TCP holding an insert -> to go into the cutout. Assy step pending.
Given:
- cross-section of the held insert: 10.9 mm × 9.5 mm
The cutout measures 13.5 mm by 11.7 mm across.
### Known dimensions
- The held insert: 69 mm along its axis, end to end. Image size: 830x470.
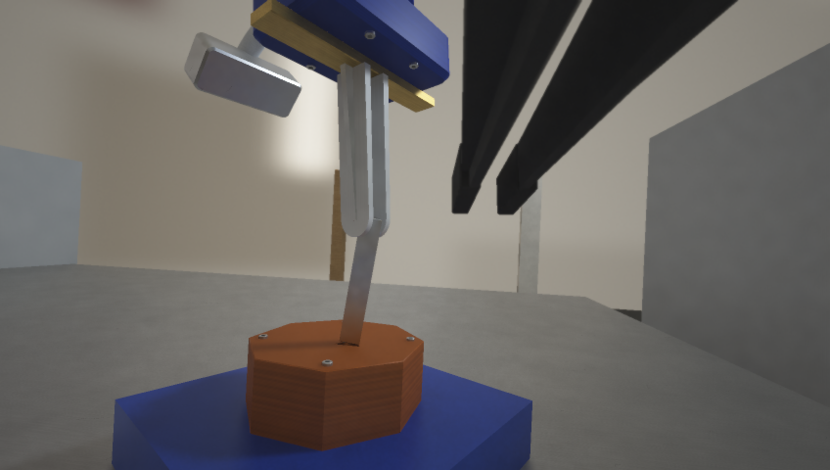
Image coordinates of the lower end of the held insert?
[350, 340]
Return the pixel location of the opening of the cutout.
[349, 343]
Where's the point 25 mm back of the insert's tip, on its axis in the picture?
[358, 297]
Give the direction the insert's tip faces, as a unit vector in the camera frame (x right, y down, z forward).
[-0.19, 0.97, 0.16]
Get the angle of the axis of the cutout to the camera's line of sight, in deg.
73.5 degrees
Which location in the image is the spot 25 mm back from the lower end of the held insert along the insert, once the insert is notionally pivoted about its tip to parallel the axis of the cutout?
[352, 294]
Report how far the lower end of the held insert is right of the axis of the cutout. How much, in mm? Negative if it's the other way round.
0.4
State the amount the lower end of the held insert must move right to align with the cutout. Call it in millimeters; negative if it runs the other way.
-0.4
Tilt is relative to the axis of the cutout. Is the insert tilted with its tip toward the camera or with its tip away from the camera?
It's tilted 10.6° with its tip away from the camera.
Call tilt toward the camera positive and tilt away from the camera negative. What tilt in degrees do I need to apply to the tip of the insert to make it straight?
+10.6°
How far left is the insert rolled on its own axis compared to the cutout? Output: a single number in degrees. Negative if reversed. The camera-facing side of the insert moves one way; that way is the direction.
-9.7
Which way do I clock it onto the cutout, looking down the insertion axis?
Clockwise
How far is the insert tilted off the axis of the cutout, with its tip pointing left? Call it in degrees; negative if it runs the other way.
6.8
